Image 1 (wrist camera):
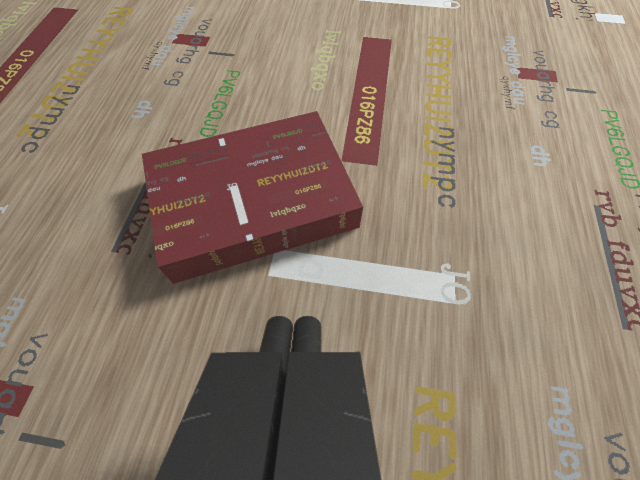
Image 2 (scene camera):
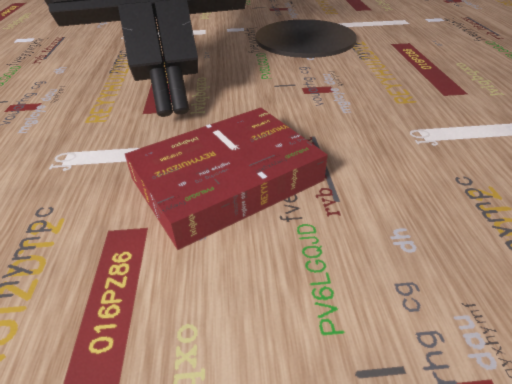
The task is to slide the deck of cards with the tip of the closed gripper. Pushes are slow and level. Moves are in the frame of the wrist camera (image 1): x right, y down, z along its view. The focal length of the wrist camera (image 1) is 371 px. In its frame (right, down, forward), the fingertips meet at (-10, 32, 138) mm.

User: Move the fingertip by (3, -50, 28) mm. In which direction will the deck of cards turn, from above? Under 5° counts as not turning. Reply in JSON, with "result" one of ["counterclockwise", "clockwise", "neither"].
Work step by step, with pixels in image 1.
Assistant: The push goes from (293, 325) to (303, 198).
In image 1, it goes mostly up.
The center of mass is at (250, 190).
The push's line passes right of the center of mass.
Pushing up, right of the center of mass, turns it counterclockwise.
Answer: {"result": "counterclockwise"}

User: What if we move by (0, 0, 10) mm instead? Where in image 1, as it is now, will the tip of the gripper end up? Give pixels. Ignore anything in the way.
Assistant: (295, 319)

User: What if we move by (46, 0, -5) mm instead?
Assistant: (422, 328)

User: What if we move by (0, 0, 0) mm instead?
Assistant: (294, 325)

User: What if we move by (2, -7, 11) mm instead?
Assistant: (300, 301)

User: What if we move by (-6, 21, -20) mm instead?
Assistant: (269, 404)
